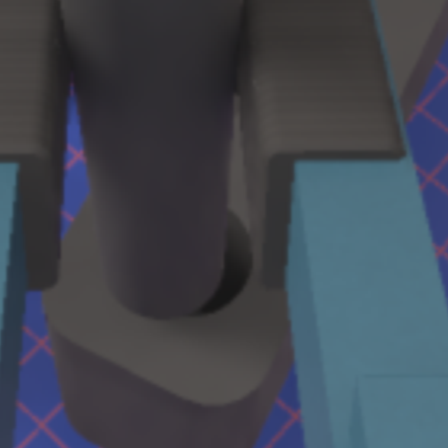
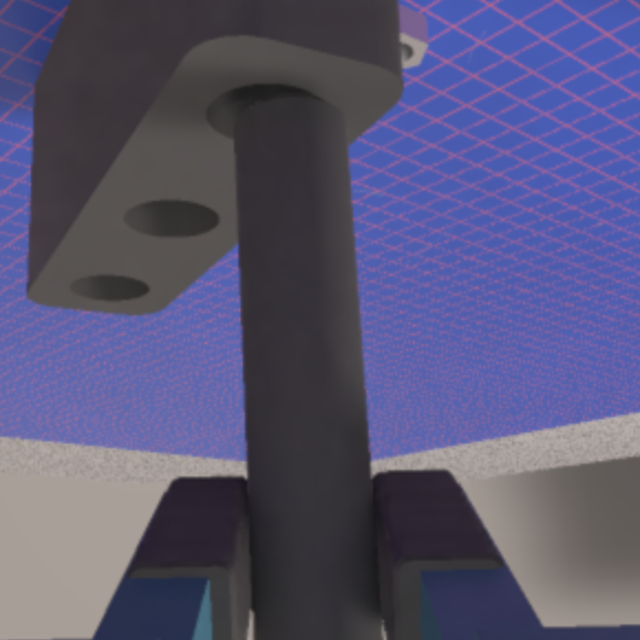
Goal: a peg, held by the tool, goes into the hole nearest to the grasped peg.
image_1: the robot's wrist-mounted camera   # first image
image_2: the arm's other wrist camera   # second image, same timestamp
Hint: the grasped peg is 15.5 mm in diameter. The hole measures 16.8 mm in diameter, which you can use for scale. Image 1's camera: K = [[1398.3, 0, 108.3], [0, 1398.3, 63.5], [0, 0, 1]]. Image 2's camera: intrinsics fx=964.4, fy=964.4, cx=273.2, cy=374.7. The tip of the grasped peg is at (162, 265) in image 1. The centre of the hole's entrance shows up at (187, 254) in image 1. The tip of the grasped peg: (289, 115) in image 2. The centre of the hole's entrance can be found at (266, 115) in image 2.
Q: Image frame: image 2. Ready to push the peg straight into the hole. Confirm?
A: No. Shift the peg 3 mm to the left and 2 mm further from the camera. Then guide it straight in.
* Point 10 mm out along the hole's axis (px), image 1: (189, 223)
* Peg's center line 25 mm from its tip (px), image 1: (159, 187)
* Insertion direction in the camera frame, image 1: [0.03, 0.49, 0.87]
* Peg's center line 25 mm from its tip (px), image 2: (298, 287)
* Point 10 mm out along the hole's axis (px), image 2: (267, 181)
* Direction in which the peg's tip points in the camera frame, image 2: [-0.05, -0.97, 0.25]
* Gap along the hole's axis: 1 mm
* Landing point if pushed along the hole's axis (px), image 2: (289, 107)
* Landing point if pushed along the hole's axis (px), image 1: (162, 268)
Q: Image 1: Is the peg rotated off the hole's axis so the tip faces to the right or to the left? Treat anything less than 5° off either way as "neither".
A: neither
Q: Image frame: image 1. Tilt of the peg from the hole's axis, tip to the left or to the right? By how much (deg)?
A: Right, 1.1°
